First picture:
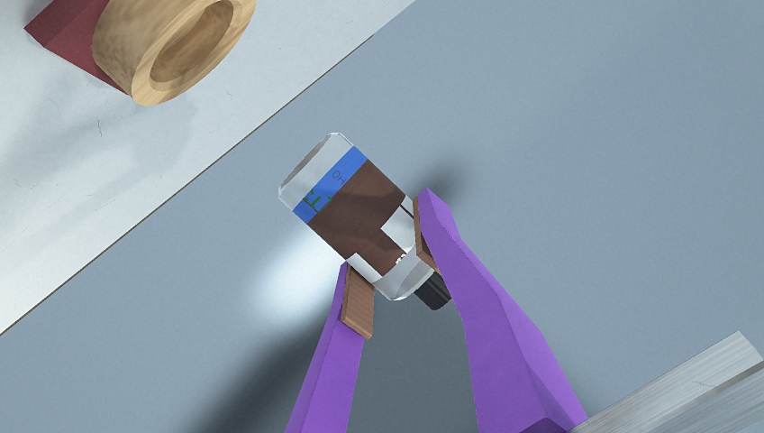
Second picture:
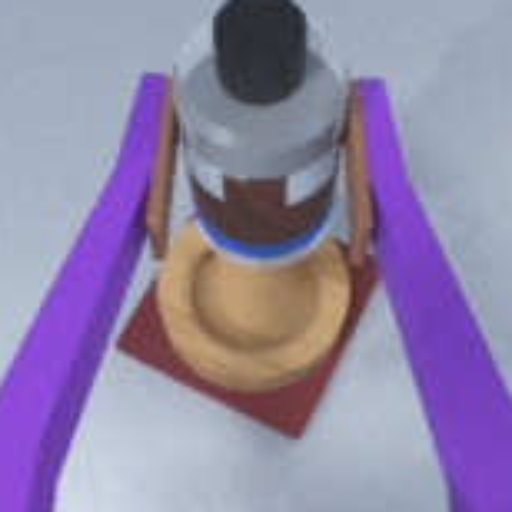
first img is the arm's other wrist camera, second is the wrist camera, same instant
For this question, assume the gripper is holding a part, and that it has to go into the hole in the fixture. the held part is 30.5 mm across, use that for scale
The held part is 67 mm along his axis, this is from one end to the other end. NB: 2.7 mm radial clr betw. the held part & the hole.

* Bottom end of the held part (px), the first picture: (305, 161)
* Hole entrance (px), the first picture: (197, 46)
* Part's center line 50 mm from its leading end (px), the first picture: (411, 261)
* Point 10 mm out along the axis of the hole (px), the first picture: (220, 69)
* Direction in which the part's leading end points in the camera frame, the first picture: [-0.72, -0.68, -0.11]
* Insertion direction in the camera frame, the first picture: [-0.71, -0.70, -0.10]
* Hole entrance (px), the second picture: (253, 285)
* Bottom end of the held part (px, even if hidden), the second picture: (263, 210)
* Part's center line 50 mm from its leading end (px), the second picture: (261, 86)
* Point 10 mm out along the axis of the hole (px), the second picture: (253, 273)
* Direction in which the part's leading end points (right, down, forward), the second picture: [0.02, 0.52, 0.85]
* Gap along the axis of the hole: 50.5 mm
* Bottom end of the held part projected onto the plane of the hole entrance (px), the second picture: (261, 286)
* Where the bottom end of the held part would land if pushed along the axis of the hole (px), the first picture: (194, 51)
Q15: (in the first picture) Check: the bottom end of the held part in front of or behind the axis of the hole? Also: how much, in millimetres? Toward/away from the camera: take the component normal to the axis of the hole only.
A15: Behind, 0.9 mm
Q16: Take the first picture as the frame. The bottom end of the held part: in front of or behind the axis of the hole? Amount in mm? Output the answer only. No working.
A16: Behind, 0.9 mm
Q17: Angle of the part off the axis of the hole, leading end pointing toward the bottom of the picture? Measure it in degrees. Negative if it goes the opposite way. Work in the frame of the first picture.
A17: 1
